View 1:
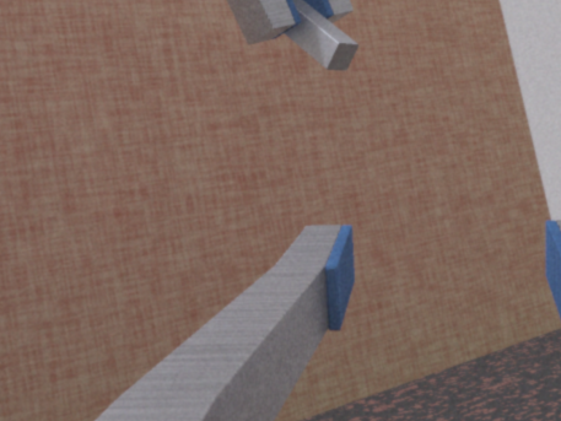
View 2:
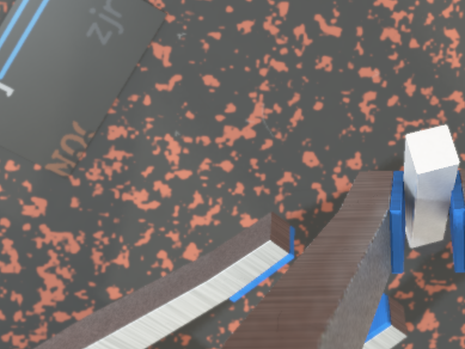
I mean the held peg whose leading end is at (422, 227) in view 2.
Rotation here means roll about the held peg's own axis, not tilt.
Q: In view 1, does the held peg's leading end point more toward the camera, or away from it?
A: Toward

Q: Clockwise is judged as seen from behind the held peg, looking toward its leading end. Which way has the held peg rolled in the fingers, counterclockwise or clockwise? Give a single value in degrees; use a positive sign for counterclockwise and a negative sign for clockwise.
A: 15

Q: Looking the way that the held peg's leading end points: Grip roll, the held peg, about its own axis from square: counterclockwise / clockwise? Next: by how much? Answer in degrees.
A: Counterclockwise, 15°

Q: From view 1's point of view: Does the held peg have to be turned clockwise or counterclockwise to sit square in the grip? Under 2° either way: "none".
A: Counterclockwise
